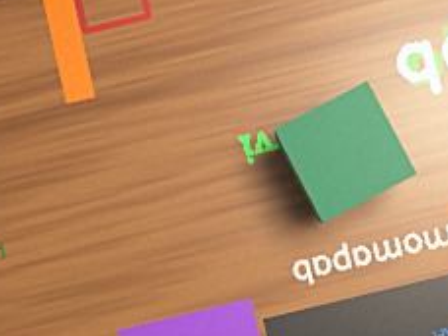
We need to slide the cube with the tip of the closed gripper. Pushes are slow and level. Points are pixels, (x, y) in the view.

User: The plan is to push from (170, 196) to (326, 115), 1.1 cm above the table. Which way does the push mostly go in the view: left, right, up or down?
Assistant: right

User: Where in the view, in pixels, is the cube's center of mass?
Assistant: (341, 155)

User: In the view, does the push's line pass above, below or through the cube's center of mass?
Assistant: Above it

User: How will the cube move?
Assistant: It slides, and turns clockwise by about 50° (seen from above).
